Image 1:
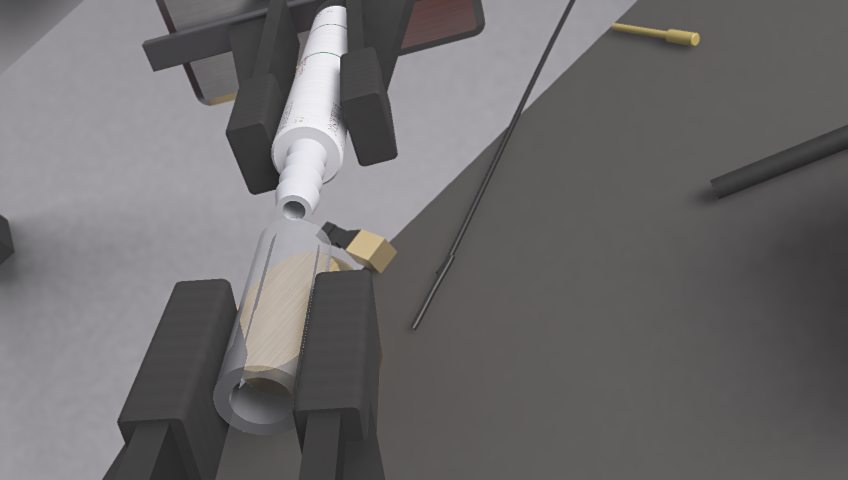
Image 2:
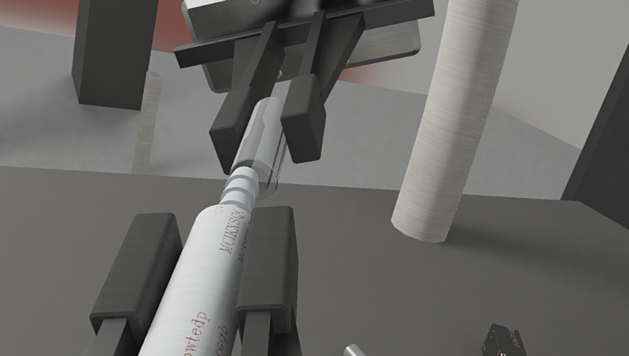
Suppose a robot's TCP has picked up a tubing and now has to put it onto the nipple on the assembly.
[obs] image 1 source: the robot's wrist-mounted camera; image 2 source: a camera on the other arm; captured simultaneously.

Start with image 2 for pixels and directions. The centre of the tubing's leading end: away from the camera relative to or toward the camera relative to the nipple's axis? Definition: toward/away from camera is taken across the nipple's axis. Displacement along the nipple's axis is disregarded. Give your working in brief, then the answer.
Image 2: leading end at (253, 180), nipple at (245, 177)
Image 1: leading end at (295, 248), nipple at (294, 210)
Let g be the gap along the axis, d the offset away from image 2's camera, and s the offset to the right in image 2
s ≈ 2.3 mm
In image 2 it looks 0.1 mm out along the axis: 0.56 g - 0.83 d + 0.01 s = 0.1
In image 1 it looks 6.8 mm out along the axis: 0.52 g + 0.52 d + 0.67 s = 6.8
Solving: g = 6.1 mm, d = 4.0 mm
So: away
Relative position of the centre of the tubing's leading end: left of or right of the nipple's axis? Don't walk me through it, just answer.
right
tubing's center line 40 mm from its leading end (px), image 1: (262, 397)
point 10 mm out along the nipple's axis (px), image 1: (287, 238)
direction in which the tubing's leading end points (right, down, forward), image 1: [-0.02, -0.54, 0.84]
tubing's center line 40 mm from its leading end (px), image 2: (273, 116)
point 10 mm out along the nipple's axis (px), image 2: (252, 158)
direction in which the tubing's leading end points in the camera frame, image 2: [-0.08, 0.53, -0.84]
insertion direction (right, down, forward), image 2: [-0.08, 0.53, -0.84]
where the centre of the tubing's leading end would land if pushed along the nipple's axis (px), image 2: (249, 192)
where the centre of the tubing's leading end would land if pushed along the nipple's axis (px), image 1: (299, 231)
